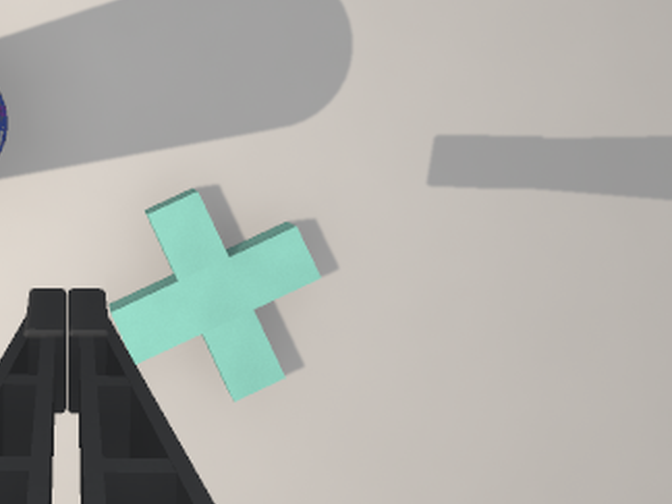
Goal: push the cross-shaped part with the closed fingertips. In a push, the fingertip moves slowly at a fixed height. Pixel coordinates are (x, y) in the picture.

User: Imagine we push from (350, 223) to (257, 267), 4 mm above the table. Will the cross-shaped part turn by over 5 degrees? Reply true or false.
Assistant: false
